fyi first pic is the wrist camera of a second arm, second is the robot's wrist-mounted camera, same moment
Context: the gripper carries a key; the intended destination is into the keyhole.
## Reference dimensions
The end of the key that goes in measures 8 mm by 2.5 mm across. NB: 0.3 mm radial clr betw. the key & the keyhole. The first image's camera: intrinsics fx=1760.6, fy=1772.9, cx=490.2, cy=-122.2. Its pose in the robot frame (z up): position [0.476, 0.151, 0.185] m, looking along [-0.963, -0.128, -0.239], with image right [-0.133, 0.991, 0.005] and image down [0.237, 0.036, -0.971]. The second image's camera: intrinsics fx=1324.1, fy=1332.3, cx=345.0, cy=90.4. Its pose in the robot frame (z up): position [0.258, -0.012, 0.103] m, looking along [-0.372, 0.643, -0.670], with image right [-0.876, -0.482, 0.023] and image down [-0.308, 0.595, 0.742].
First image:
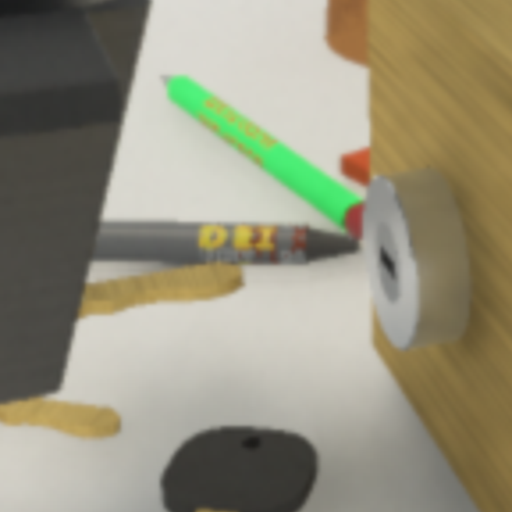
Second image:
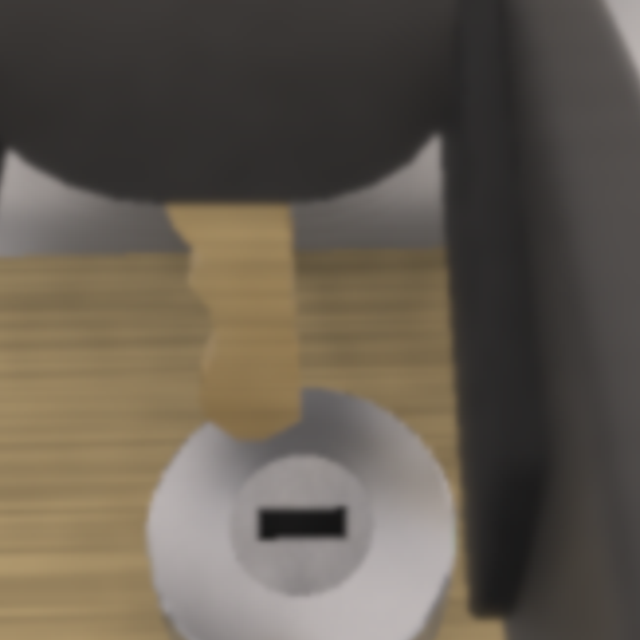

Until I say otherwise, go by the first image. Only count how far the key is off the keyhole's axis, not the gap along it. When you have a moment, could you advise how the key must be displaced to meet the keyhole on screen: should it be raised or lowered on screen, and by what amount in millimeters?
Lowered, 2 mm

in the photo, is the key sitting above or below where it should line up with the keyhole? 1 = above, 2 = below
1

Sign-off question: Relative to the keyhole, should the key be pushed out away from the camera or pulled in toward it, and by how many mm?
Out away from the camera, 5 mm

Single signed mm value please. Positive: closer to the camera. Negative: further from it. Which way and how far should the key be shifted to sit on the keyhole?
-5

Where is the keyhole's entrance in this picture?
(387, 262)

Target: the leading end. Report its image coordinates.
(242, 276)

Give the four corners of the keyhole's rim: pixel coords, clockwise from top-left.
(380, 243), (395, 264), (395, 281), (380, 260)

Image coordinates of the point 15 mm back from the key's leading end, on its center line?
(151, 291)

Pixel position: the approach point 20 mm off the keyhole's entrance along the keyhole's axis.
(275, 281)

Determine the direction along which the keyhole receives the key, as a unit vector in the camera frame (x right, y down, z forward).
[0.93, -0.08, 0.35]

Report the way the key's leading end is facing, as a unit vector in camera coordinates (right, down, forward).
[0.93, -0.08, 0.35]

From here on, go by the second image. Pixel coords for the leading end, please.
(250, 425)

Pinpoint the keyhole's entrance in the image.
(301, 523)

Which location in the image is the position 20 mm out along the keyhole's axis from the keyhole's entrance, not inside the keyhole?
(296, 422)

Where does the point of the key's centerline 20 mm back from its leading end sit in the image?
(235, 283)

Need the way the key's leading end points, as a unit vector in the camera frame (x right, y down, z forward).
[0.00, 0.67, 0.74]

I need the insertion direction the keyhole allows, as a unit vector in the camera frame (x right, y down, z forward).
[0.00, 0.67, 0.74]

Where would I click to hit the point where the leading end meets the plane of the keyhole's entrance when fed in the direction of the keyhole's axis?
(265, 560)

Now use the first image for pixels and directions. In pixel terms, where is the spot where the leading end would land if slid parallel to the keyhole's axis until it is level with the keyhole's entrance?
(393, 251)
